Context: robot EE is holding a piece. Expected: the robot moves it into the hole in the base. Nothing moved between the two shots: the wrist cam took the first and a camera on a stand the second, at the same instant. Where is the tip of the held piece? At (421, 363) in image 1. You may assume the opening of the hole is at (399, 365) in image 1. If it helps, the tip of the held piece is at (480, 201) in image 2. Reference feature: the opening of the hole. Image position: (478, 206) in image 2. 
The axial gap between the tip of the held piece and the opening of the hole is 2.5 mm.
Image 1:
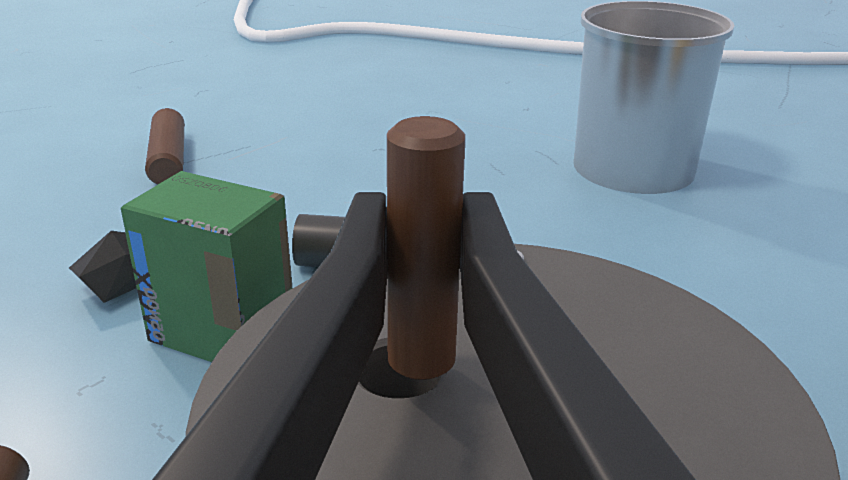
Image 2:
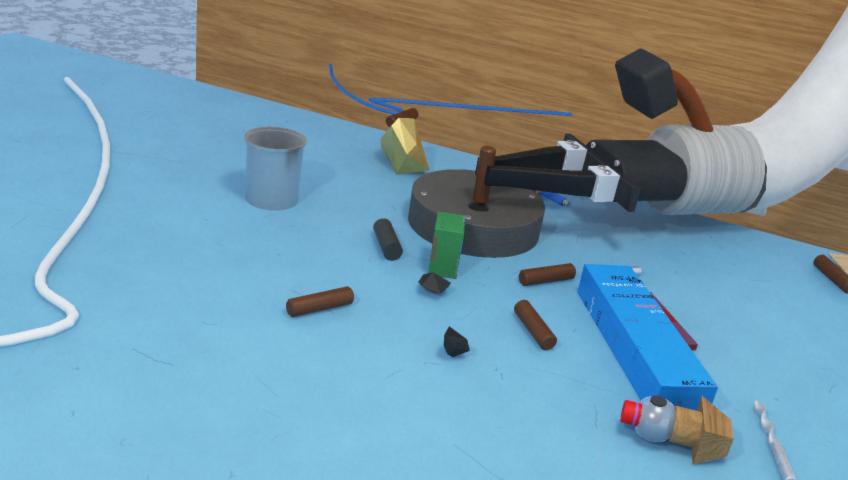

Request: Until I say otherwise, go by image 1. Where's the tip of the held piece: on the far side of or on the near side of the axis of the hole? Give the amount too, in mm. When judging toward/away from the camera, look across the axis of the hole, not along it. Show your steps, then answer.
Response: Image 1: tip at (421, 363), hole at (399, 365)
Image 2: tip at (480, 201), hole at (478, 206)
Let g be the gap along the axis, d the offset away from image 1's camera, and s the offset to the right in image 1
s ≈ 3.7 mm
In image 1 it looks 0.4 mm out along the axis: 0.78 g + 0.63 d - 0.01 s = 0.4
In image 2 it looks 4.1 mm out along the axis: 0.91 g - 0.2 d + 0.36 s = 4.1
Solving: g = 2.5 mm, d = -2.4 mm
Answer: 2.4 mm to the near side
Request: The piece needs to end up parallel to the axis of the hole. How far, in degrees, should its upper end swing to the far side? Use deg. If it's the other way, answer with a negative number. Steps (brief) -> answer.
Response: Tip at (421, 363)
30 mm back along its center line: (424, 199)
If it were straight, that would be at (422, 200)
The difference has a component of 1.4 px to the far side
At about 3.13 px/mm, that's 1.4 / 3.13 = 0.4 mm
Its upper end leans asin(0.4 / 30) = 1° that way, so its tip points to the near side
Answer: -1
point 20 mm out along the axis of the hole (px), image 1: (398, 265)
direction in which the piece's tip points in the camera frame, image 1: [-0.02, 0.87, 0.49]
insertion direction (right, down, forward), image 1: [-0.01, 0.87, 0.50]
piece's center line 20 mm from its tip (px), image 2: (484, 175)
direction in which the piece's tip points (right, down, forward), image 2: [-0.12, 0.89, 0.45]
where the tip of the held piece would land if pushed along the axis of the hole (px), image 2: (479, 204)
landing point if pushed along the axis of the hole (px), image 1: (421, 374)
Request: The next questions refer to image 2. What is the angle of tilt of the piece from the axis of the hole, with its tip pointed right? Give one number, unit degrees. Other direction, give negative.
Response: 1
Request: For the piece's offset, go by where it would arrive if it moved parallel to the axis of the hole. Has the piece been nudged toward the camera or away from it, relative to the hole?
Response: Away from it
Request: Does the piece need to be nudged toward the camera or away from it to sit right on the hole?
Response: Toward it
